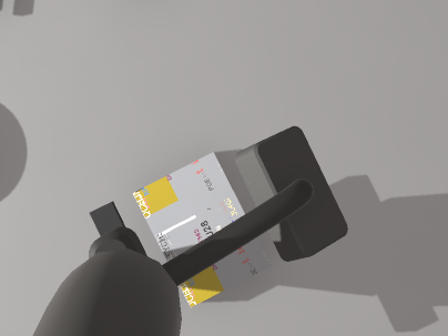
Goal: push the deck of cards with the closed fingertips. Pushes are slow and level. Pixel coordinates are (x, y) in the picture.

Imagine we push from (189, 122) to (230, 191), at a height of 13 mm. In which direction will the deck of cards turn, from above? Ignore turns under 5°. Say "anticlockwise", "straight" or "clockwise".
clockwise

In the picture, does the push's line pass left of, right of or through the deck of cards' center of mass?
Right of it

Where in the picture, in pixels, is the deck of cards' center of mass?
(202, 228)
